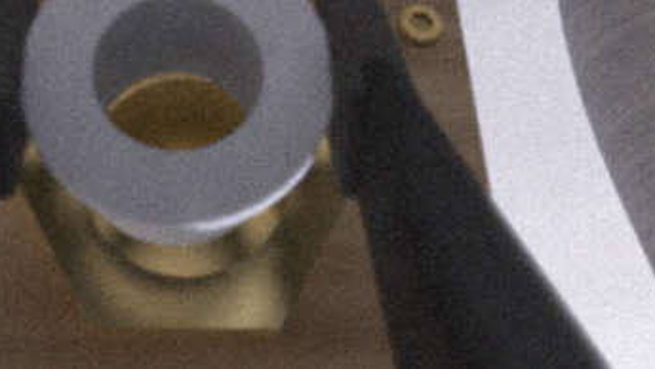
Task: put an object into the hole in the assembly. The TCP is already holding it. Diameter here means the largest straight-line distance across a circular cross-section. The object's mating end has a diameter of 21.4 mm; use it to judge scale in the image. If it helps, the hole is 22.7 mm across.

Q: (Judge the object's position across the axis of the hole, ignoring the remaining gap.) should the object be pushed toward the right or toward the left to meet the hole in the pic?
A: toward the right
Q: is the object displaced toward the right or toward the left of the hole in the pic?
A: toward the left
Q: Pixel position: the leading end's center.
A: [176, 142]
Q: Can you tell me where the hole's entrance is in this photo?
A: [185, 171]
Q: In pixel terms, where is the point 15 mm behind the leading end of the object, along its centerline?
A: [177, 79]
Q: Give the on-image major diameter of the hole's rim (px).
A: 205 px
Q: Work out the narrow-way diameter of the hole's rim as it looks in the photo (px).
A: 196 px
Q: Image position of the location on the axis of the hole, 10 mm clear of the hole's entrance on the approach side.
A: [186, 133]
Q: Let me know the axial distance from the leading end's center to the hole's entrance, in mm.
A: 8 mm
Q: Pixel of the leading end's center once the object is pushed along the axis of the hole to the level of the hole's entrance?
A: [176, 172]
